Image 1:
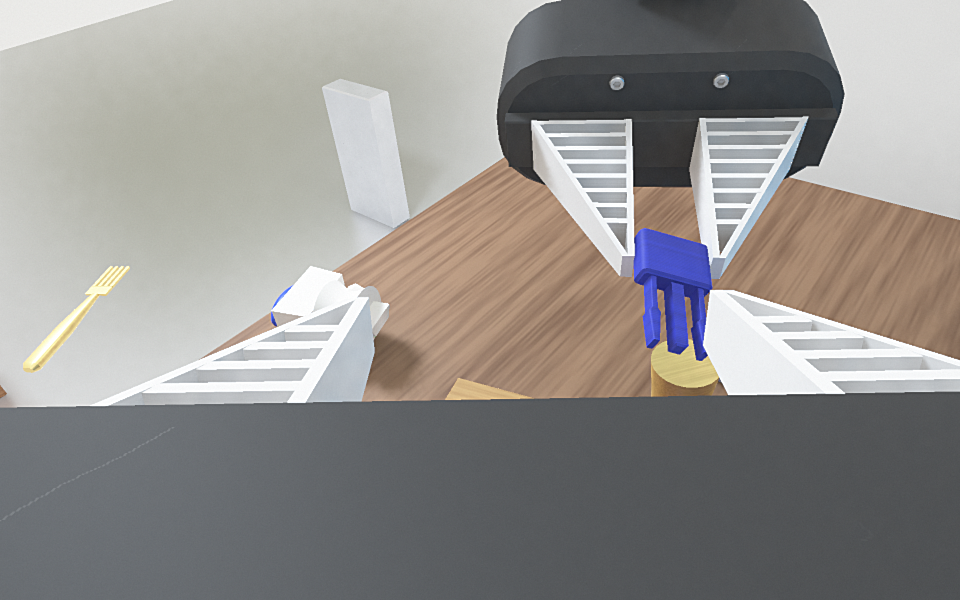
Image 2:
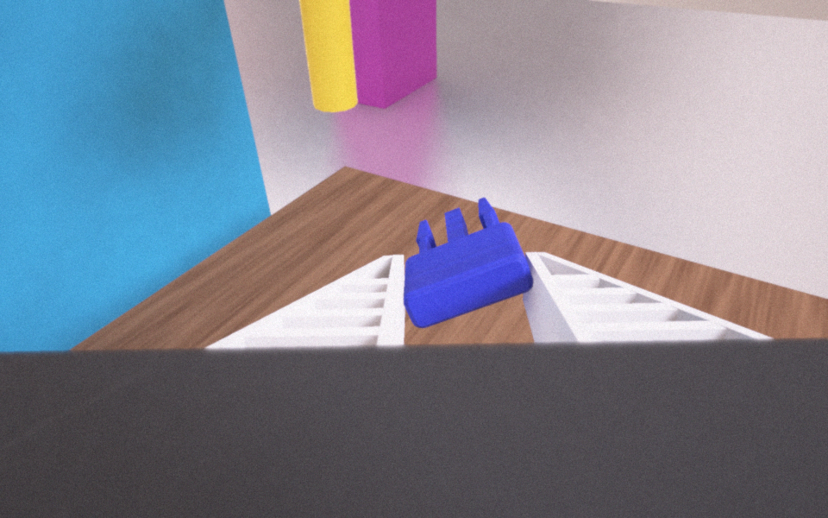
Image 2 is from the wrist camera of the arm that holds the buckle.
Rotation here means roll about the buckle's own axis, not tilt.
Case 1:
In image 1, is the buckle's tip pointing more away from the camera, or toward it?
toward

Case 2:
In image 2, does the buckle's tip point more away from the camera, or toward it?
away

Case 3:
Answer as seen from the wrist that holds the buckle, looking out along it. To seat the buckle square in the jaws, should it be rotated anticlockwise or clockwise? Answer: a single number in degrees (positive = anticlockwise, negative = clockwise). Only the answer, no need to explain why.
-21

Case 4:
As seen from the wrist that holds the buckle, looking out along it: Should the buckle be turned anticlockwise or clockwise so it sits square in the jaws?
clockwise
